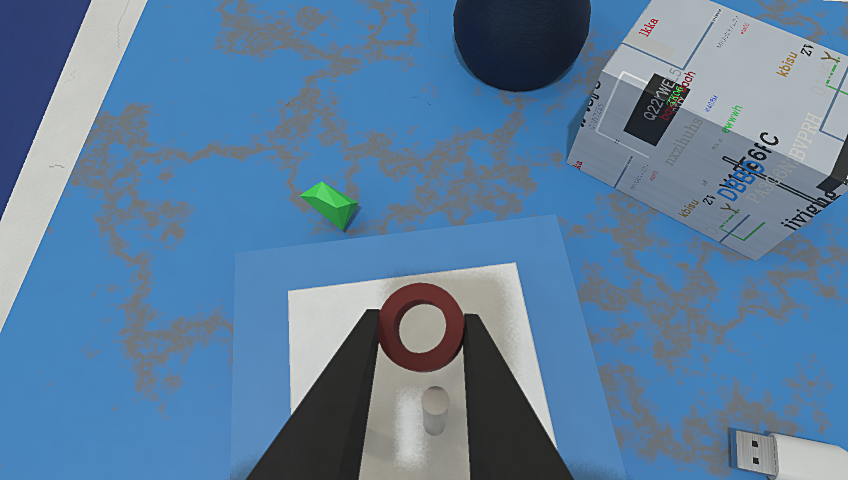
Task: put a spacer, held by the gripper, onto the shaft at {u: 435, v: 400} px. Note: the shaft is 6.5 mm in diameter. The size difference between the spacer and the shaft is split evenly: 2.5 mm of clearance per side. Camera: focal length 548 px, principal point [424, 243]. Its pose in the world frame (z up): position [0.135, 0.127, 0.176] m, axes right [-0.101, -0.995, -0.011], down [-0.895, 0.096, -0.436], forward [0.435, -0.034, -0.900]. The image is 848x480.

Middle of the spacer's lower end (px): [424, 329]
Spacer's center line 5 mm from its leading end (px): [420, 326]
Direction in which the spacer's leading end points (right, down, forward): [0.18, 0.29, 0.94]
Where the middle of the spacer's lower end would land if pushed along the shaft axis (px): [424, 341]

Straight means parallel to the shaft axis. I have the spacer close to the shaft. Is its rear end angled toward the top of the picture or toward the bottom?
Bottom

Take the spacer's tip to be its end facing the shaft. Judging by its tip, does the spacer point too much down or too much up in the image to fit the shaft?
up

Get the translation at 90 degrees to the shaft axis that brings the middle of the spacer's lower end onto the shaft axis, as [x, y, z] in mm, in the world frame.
[-14.1, -1.1, 0.0]

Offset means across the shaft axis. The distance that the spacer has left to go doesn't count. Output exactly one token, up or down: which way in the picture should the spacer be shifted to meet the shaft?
down

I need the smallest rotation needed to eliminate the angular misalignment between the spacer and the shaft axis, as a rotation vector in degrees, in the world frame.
[10, 8, 0]

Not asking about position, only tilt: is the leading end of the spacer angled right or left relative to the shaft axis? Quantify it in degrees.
9.5° right

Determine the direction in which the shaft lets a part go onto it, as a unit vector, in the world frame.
[0.00, 0.00, -1.00]
